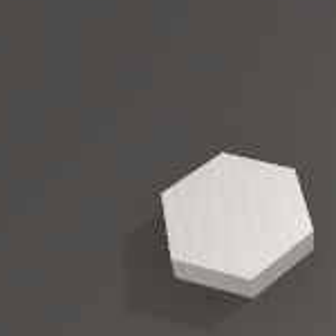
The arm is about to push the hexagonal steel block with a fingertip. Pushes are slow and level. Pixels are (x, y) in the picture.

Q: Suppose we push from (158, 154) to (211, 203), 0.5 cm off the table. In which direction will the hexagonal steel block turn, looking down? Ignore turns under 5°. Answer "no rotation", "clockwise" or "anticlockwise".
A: no rotation
